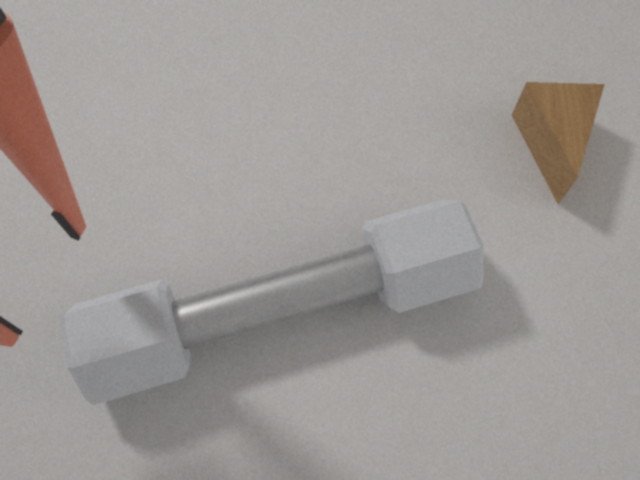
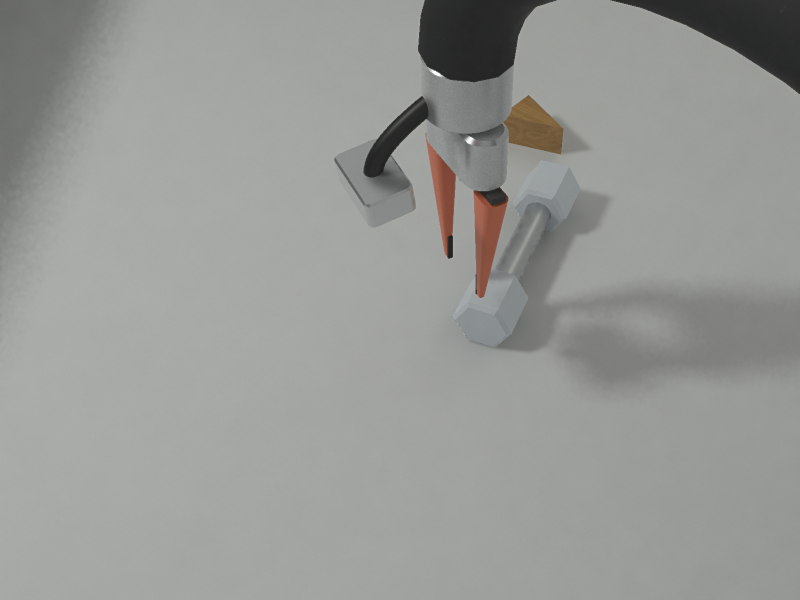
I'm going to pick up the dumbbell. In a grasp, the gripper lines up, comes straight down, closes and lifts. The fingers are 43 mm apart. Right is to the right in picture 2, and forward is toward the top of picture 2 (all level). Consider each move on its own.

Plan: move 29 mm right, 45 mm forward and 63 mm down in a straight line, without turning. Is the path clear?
No.

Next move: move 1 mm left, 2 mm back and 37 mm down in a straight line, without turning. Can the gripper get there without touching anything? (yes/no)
yes

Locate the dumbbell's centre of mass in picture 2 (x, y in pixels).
(520, 249)

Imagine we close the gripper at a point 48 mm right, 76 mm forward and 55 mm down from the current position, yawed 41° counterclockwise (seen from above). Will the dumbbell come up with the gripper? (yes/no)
yes

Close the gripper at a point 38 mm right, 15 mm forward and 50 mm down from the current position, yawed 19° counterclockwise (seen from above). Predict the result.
A finger hits the dumbbell on the way in.

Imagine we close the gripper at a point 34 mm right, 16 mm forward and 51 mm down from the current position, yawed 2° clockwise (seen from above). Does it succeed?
No.

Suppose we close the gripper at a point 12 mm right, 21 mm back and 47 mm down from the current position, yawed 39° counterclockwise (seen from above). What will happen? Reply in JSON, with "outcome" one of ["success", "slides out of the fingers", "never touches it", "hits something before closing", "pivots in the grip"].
{"outcome": "never touches it"}

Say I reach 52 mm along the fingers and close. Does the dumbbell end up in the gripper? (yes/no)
no

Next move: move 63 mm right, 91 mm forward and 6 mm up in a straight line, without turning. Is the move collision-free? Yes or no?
Yes

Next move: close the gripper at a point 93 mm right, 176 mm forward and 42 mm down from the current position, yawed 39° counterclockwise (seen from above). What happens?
The fingers miss it, and close on air.

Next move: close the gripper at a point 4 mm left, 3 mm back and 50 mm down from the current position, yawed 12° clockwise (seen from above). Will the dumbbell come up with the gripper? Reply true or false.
false

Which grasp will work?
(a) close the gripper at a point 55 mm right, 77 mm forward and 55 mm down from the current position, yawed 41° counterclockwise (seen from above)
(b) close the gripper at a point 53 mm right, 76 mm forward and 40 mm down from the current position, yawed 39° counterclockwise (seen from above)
(a)

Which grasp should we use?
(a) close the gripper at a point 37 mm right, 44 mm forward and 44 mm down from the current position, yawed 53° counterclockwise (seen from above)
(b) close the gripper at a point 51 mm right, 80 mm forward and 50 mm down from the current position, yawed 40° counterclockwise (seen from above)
(b)
